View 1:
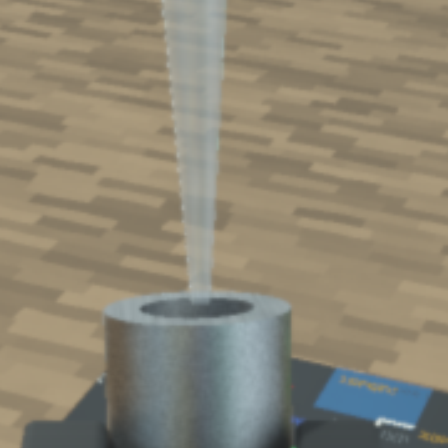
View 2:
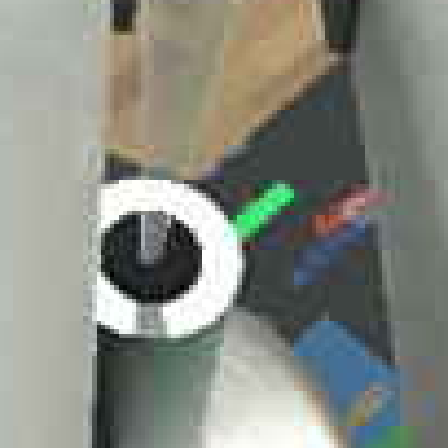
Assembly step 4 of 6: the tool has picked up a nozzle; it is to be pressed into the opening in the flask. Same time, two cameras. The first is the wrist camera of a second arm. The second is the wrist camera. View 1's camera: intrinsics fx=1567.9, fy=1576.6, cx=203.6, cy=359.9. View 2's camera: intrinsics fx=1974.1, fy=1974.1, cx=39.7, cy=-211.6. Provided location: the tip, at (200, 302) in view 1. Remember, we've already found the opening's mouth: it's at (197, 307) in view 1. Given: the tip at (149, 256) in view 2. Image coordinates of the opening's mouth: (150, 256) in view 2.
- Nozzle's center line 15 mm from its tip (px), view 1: (196, 120)
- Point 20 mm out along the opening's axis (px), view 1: (192, 62)
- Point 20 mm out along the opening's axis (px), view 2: (171, 131)
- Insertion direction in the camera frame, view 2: [-0.04, 0.68, 0.73]
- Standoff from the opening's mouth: 0.4 mm
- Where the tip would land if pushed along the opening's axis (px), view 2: (149, 258)
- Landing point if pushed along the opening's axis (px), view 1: (200, 307)
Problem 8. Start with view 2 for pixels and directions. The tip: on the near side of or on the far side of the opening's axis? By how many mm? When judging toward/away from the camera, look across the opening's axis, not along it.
Near side, 0.3 mm
